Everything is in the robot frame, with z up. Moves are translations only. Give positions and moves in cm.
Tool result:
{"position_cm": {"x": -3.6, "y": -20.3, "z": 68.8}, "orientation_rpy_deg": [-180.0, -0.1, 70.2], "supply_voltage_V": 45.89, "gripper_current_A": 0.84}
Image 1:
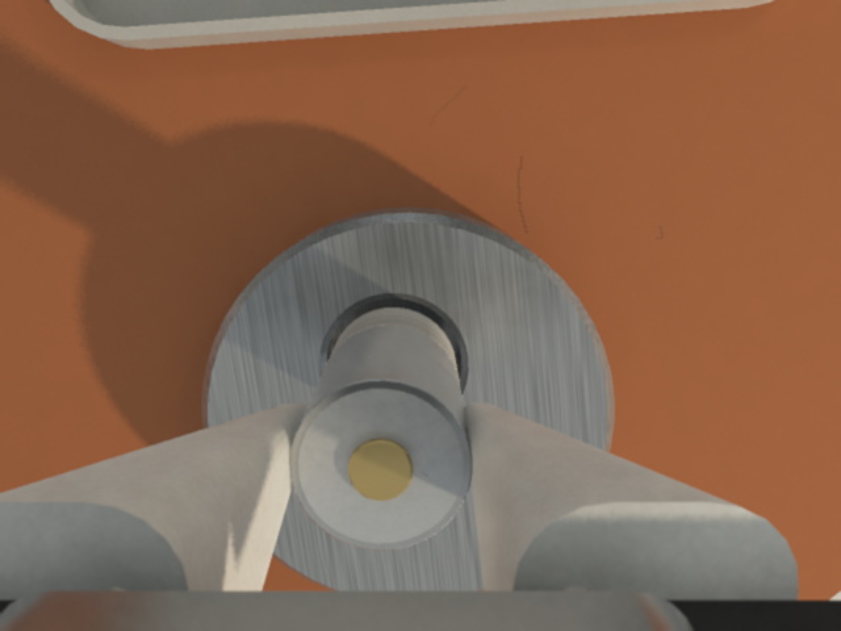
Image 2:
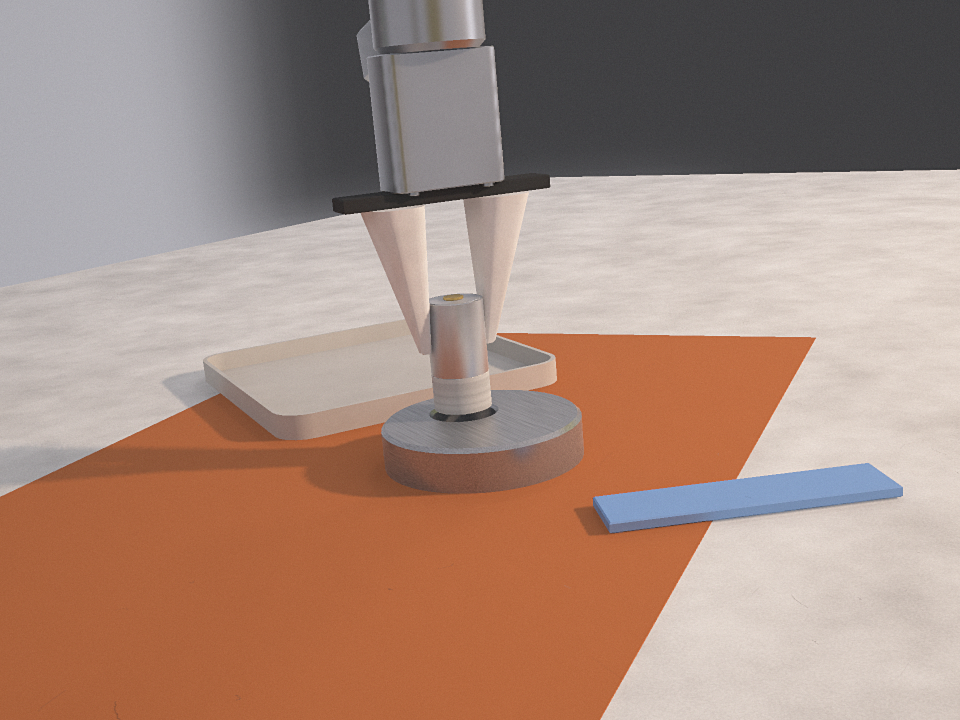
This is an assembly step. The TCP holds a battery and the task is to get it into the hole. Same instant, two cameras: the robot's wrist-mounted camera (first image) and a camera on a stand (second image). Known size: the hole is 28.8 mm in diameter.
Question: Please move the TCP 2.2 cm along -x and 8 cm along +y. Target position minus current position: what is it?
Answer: {"x": -2.2, "y": 8.0, "z": 0.0}
